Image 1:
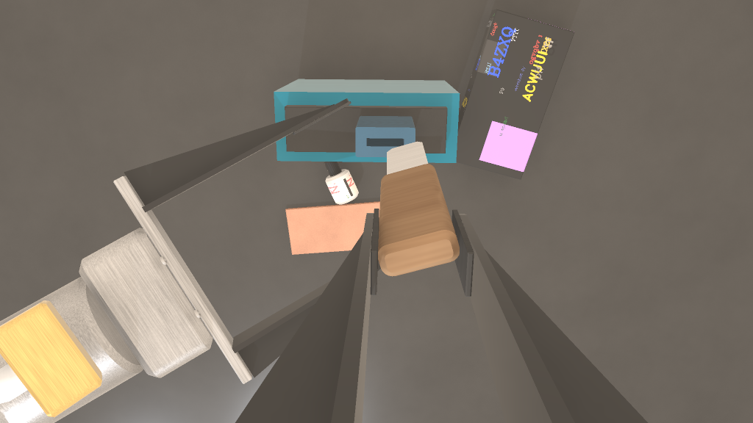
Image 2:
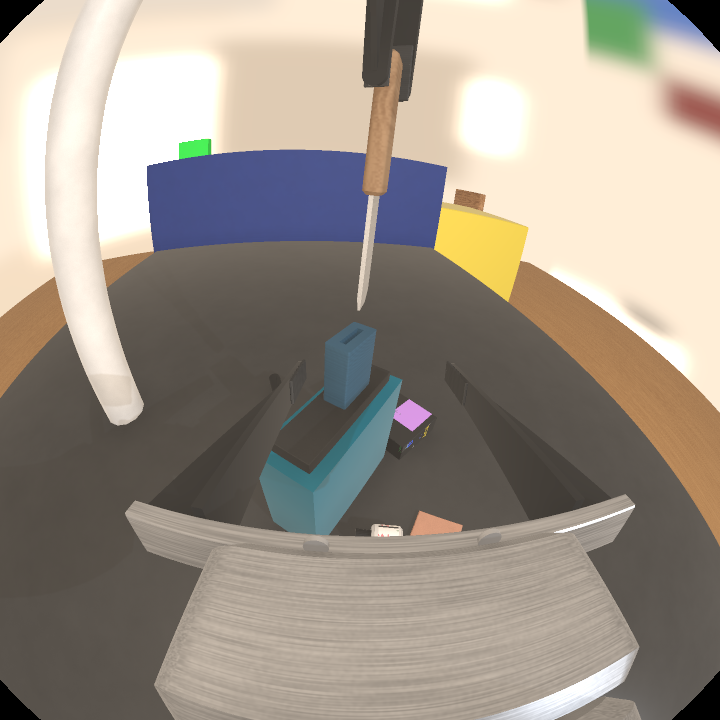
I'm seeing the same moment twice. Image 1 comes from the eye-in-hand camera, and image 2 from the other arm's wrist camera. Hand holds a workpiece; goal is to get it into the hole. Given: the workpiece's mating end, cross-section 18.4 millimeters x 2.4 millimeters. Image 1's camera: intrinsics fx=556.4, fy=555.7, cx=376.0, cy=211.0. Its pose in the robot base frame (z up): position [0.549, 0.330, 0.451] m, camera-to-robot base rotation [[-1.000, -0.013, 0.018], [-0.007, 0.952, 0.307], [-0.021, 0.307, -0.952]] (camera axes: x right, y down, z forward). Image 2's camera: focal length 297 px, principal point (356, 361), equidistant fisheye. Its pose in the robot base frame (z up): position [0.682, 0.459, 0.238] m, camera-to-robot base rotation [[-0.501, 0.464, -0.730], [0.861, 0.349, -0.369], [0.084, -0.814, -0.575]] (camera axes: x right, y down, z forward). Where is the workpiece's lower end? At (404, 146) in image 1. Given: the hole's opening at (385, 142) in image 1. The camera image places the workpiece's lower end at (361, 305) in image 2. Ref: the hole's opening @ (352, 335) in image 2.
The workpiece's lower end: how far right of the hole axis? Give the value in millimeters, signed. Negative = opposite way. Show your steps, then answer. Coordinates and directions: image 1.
Tip at (404, 146), hole at (385, 142)
Gap along the axis ≈ 15.3 mm
Pushed straight in, it lands at (403, 140)
Its miss has a component of 18.7 px right
Scale that way ≈ 1.83 px/mm
Offset = 18.7 / 1.83 = 10.2 mm
Answer: 10.2

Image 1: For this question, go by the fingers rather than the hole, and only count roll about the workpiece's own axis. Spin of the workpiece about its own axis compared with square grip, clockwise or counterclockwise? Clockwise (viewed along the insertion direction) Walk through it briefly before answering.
Across its tip, its midline runs from (392, 149) to (417, 142)
Square in the fingers, that would run from (391, 145) to (417, 146)
So it's rolled about 17° counterclockwise
Answer: Counterclockwise

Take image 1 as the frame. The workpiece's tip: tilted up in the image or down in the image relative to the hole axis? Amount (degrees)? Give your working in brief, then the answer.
Tip at (404, 146)
50 mm back along its center line: (407, 170)
If it were straight, that would be at (407, 168)
The difference has a component of 1.9 px down in the image
At about 2.25 px/mm, that's 1.9 / 2.25 = 0.8 mm
Its rear end leans asin(0.8 / 50) = 1° that way, so its tip points up in the image
Answer: Up, 1°

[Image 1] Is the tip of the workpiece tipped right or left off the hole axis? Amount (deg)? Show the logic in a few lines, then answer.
Tip at (404, 146)
50 mm back along its center line: (407, 170)
If it were straight, that would be at (407, 168)
The difference has a component of 0.0 px right
At about 2.31 px/mm, that's 0.0 / 2.31 = 0.0 mm
Its rear end leans asin(0.0 / 50) = 0° that way
Answer: 0°

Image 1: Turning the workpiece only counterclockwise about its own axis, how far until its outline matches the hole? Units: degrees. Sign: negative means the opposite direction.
-17
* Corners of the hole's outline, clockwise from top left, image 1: (366, 138), (404, 138), (404, 146), (366, 146)
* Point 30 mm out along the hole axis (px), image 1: (384, 153)
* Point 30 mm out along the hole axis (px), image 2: (356, 287)
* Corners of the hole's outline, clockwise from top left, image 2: (339, 341), (357, 328), (363, 330), (345, 344)
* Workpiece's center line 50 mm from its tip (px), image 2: (371, 221)
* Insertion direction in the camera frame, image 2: [-0.08, 0.81, 0.57]
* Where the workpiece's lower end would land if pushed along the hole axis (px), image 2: (358, 328)
